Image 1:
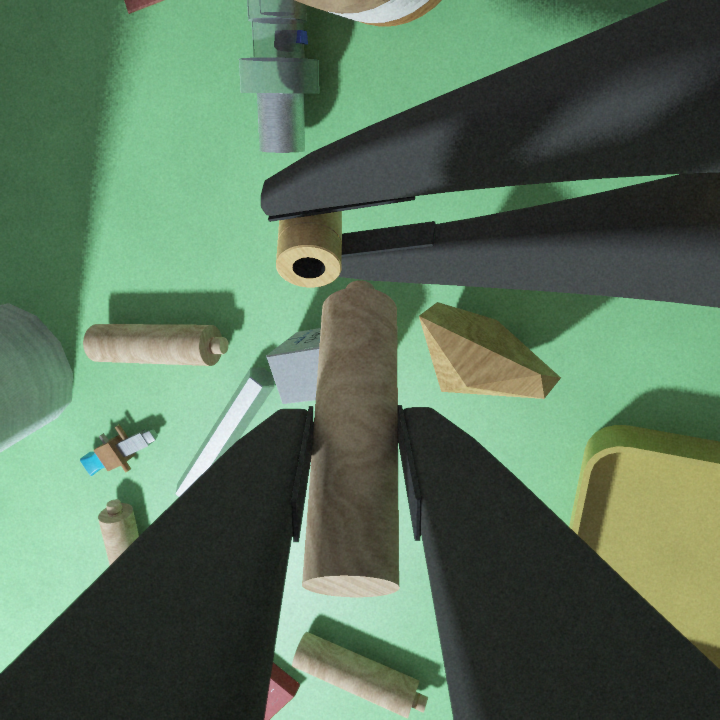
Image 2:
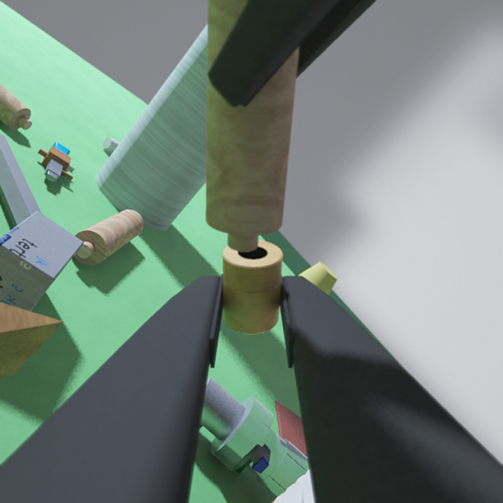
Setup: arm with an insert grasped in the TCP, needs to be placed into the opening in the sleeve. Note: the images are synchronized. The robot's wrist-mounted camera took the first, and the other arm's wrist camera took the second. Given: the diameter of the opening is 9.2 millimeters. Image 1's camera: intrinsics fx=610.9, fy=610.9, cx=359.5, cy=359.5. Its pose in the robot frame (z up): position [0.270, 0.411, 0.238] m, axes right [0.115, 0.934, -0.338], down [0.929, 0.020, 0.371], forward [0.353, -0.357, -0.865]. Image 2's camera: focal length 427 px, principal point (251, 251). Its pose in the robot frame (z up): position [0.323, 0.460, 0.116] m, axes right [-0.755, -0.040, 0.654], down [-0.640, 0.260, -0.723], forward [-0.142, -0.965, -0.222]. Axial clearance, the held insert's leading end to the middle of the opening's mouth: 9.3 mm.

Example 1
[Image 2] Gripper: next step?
Move the insert 2.8 mm to the right and 13.9 mm further from the camera. Then slide it straight in.
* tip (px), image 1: (360, 289)
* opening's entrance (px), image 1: (308, 268)
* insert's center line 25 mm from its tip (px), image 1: (357, 370)
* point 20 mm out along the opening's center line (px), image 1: (306, 328)
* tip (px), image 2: (242, 245)
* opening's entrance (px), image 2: (252, 252)
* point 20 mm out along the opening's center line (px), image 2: (254, 188)
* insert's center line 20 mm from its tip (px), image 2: (246, 169)
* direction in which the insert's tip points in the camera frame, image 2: [-0.06, 0.90, 0.44]
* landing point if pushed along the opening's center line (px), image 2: (242, 276)
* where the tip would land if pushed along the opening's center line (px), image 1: (359, 262)
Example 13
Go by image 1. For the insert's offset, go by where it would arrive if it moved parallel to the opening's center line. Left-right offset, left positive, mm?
-14.0 mm
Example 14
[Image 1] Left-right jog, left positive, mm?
14.0 mm
